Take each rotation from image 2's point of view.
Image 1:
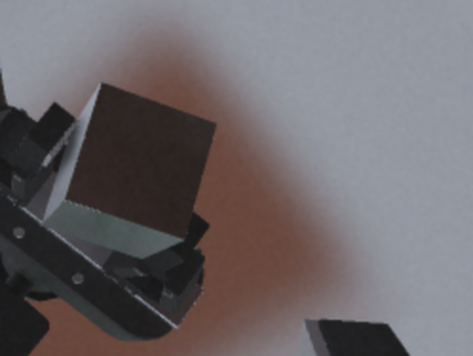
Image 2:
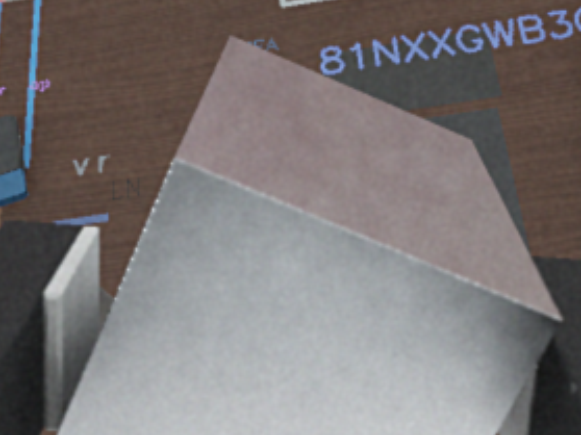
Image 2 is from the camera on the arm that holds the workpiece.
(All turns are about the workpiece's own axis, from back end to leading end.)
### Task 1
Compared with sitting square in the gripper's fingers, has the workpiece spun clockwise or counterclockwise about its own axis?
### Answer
clockwise
